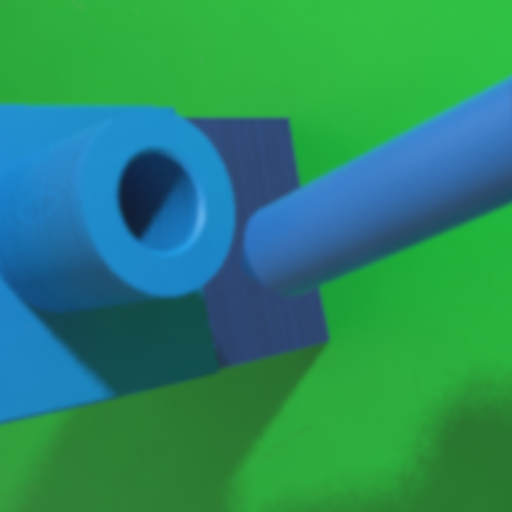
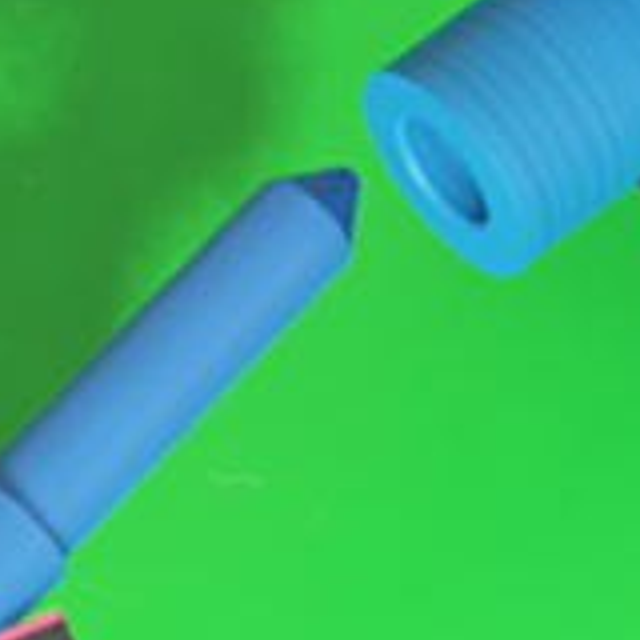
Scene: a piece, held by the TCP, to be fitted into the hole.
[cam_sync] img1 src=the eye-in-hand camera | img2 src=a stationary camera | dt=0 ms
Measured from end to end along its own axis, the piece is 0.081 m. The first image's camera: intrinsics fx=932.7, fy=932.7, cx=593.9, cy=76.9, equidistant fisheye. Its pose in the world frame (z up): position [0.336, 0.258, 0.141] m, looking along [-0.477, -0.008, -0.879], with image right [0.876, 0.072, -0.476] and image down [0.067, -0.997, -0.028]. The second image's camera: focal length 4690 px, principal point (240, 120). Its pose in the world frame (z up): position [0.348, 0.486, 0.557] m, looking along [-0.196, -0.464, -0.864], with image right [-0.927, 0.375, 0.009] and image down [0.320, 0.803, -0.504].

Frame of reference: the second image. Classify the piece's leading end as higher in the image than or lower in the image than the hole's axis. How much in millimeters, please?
Higher, 6.8 mm
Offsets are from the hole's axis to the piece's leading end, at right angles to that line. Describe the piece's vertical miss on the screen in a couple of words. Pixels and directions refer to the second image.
Too far up
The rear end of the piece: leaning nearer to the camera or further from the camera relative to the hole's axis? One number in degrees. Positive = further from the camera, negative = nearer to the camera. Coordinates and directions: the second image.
-3
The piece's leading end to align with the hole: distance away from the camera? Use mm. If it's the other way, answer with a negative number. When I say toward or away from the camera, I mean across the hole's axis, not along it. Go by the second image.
-16.3
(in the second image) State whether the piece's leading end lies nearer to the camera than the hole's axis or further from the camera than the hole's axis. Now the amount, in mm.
Further, 16.3 mm
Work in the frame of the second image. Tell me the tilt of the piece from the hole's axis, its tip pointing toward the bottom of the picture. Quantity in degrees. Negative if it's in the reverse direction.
-9
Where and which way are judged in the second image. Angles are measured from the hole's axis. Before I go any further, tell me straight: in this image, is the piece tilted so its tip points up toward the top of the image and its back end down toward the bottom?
Yes
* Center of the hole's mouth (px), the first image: (162, 201)
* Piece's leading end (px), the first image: (249, 266)
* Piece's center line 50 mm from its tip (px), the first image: (475, 158)
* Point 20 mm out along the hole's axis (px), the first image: (237, 179)
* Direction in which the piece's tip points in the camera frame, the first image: [-0.81, 0.40, 0.42]
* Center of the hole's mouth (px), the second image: (442, 174)
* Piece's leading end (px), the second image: (350, 175)
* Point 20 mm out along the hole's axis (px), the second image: (319, 265)
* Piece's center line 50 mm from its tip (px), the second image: (89, 445)
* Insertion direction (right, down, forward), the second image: [0.76, -0.55, 0.33]
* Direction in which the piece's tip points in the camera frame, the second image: [0.65, -0.66, 0.38]
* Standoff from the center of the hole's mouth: 3.9 mm
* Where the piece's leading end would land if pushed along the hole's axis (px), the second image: (373, 158)
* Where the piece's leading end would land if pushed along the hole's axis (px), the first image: (235, 269)
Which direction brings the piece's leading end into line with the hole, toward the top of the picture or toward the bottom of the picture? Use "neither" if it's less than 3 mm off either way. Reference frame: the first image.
Up
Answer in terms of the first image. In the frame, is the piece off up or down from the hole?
down
